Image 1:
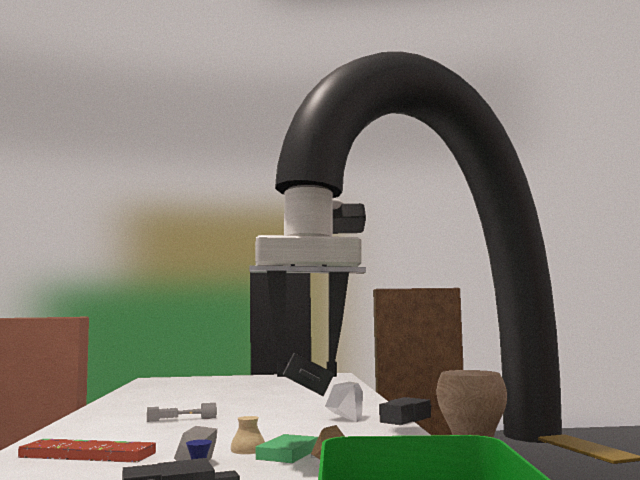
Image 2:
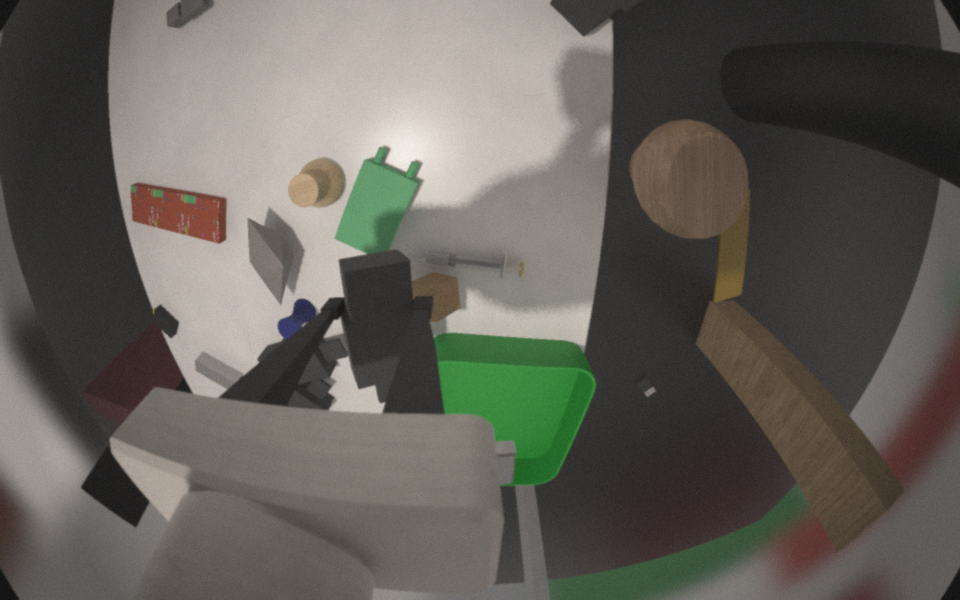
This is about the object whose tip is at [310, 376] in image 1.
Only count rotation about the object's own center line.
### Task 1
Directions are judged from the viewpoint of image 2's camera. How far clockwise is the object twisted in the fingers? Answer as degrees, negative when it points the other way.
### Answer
-27
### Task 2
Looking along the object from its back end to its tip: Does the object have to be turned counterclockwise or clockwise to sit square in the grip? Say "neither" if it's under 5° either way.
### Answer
clockwise
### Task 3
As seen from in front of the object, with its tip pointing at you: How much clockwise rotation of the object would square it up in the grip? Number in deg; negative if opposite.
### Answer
-27
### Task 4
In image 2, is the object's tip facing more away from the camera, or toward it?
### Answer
away
